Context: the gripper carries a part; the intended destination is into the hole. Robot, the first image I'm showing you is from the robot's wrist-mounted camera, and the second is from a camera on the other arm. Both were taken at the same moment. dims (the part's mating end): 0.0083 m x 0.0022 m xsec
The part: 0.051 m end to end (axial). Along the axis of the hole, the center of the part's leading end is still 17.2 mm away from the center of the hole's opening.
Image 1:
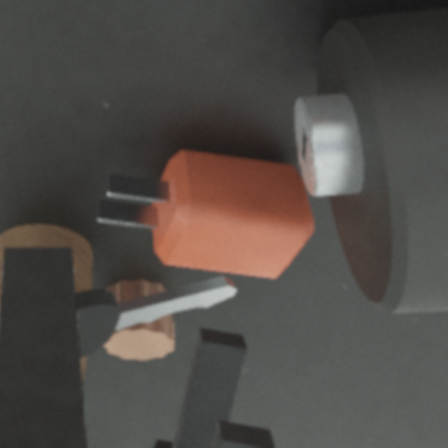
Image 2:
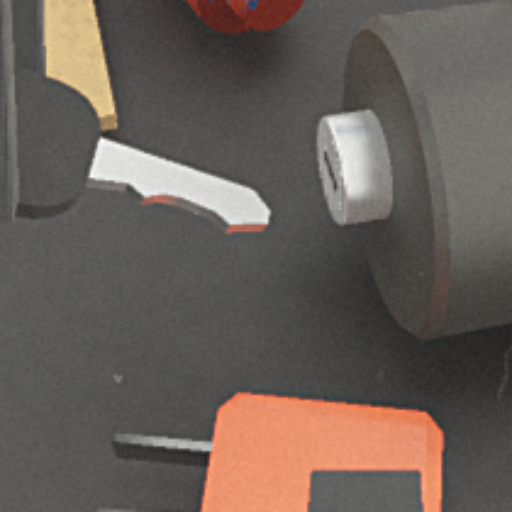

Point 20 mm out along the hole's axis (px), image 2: [220, 189]
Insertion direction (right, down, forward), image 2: [0.96, -0.16, 0.24]

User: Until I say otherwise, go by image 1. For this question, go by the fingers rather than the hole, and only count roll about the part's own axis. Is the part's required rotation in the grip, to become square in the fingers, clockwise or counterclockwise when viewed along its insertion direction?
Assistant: Counterclockwise

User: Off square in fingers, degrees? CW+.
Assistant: +22°

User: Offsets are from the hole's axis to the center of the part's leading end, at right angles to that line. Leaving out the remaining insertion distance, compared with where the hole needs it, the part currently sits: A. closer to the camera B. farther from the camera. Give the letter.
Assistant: B

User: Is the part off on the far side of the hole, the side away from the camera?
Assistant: Yes
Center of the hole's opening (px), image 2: [330, 171]
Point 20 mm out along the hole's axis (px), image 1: [204, 153]

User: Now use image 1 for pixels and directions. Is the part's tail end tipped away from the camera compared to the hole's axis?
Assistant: No

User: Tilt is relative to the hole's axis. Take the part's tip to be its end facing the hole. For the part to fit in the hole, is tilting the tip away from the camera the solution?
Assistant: No
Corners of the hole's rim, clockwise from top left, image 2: [325, 147], [337, 185], [336, 195], [324, 158]
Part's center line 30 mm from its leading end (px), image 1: [100, 321]
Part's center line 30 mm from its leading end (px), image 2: [73, 157]
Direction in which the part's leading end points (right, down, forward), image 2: [0.90, 0.32, 0.30]

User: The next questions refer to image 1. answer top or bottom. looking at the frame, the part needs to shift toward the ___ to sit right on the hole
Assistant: top

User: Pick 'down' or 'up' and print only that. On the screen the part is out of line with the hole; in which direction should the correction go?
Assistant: up

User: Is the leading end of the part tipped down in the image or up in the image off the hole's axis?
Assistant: Up
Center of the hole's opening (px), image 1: [304, 146]
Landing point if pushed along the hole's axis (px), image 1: [318, 284]
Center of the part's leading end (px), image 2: [265, 221]

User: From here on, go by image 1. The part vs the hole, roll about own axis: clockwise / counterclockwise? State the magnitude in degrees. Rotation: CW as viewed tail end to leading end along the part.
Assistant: Clockwise, 2°
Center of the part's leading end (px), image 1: [232, 287]
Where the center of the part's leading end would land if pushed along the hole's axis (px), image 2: [373, 202]

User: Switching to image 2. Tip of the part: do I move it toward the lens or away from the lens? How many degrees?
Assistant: Toward the lens, 7°

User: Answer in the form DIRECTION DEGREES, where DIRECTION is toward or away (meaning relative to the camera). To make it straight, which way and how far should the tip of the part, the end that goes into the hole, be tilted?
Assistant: toward 7

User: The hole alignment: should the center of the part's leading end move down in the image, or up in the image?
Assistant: Up
